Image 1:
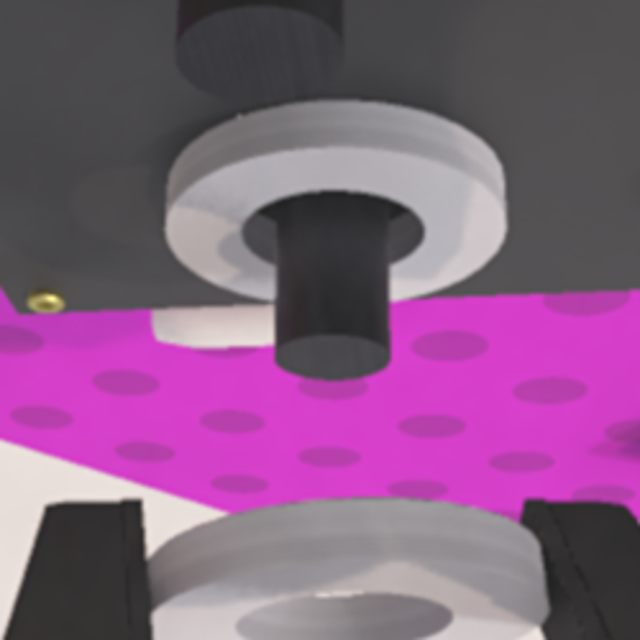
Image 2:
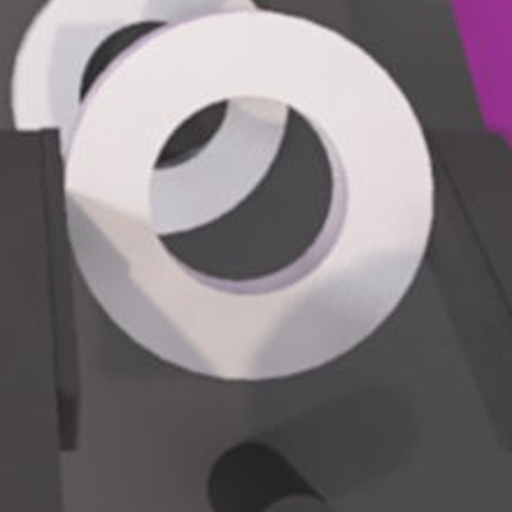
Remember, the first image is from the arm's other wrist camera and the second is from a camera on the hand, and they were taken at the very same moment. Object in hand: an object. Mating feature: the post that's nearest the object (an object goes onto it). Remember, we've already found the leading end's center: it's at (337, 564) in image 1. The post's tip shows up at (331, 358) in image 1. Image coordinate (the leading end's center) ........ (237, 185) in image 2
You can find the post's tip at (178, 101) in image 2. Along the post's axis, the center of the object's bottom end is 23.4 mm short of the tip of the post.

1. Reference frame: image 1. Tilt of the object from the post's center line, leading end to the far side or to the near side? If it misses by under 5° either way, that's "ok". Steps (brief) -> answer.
If it were straight, the object would be seen about 74° from end-on
It's seen about 72° from end-on
Its rear end leans 74 - 72 = 2° to the near side, so its leading end points to the far side
Answer: ok
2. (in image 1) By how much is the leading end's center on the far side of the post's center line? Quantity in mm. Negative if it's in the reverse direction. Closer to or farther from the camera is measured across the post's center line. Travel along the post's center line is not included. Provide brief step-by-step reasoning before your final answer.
Image 1: leading end at (337, 564), post at (331, 358)
Image 2: leading end at (237, 185), post at (178, 101)
Let g be the gap along the axis, d the offset away from image 1's camera, and s the offset to the right in image 1
s ≈ 0.6 mm
In image 1 it looks 18.7 mm out along the axis: 0.92 g + 0.4 d = 18.7
In image 2 it looks 6.6 mm across the axis (down is positive): -0.91 d + 0.41 s = 6.6
Solving: g = 23.4 mm, d = -7.0 mm
Answer: -7.0
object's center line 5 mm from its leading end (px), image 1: (342, 618)
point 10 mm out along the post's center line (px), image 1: (331, 451)
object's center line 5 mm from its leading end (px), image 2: (247, 194)
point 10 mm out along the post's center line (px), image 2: (199, 107)
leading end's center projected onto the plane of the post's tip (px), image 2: (183, 161)
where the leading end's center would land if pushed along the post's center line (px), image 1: (338, 330)
